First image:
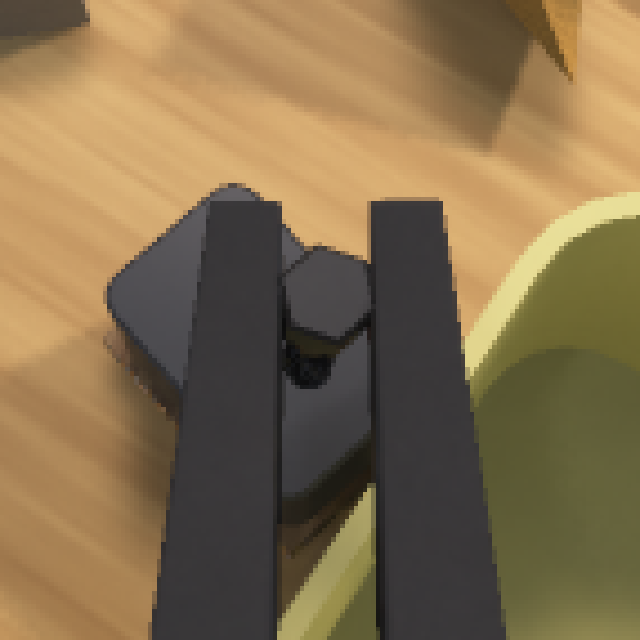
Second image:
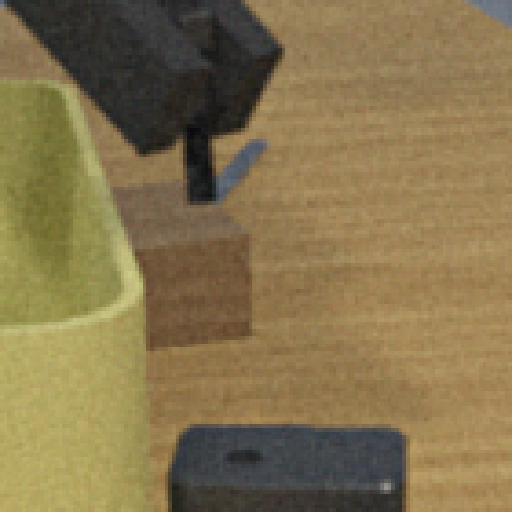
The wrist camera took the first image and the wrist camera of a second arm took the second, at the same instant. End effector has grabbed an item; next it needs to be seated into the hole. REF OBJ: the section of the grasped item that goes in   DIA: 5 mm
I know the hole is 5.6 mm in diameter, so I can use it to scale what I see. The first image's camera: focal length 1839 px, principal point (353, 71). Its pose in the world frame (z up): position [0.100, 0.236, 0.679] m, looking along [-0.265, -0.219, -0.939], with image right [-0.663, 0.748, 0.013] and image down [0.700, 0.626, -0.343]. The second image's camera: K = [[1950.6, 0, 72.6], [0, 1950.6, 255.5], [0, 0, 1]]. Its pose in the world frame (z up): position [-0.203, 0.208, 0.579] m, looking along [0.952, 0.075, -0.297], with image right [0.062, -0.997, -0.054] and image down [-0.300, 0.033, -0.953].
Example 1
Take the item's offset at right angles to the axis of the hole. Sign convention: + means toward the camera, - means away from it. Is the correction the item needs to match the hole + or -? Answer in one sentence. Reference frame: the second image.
The correction is +.
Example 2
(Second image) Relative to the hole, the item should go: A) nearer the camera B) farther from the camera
A
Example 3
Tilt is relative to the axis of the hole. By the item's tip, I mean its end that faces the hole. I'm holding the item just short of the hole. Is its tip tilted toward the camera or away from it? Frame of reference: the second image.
Away from the camera.
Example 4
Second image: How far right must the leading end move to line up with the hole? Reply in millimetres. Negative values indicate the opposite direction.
5
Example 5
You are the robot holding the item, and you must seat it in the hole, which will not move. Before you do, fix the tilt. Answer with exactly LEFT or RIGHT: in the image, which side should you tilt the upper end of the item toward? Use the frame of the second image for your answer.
RIGHT
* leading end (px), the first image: (307, 360)
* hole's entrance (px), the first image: (308, 366)
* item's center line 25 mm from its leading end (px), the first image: (325, 303)
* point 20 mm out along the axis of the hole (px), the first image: (306, 330)
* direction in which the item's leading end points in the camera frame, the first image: [-0.08, 0.34, 0.94]
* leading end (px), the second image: (202, 200)
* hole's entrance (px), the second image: (244, 457)
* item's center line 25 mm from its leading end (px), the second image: (187, 35)
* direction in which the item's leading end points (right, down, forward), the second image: [0.11, 0.93, 0.34]
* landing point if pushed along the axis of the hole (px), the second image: (211, 444)
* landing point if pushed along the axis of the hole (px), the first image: (311, 425)
